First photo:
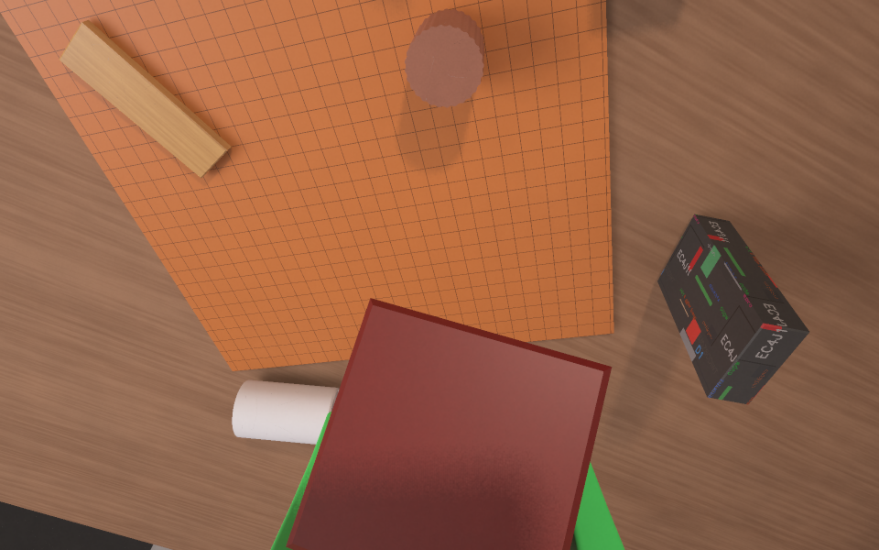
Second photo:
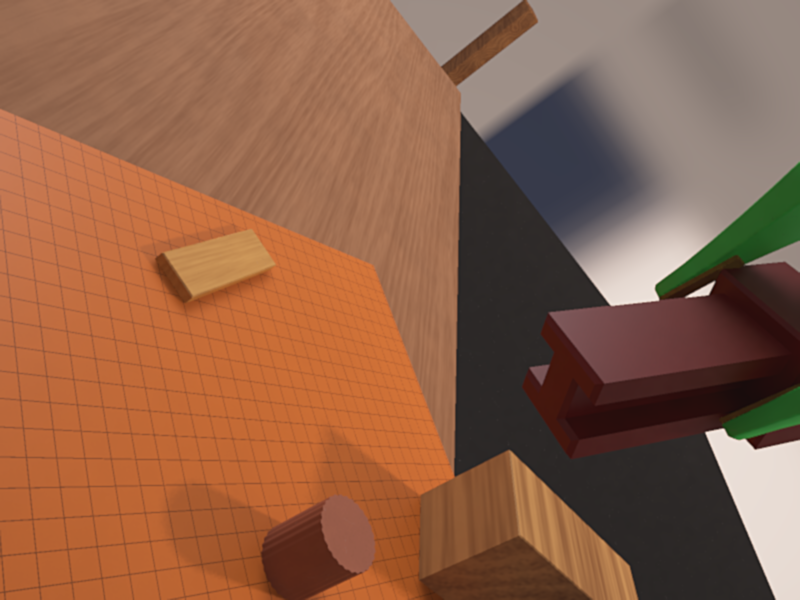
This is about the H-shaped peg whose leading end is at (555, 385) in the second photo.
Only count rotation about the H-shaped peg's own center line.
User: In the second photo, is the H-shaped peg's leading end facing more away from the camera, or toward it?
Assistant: Toward
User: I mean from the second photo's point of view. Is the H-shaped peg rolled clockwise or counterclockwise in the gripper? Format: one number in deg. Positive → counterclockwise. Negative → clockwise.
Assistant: 18
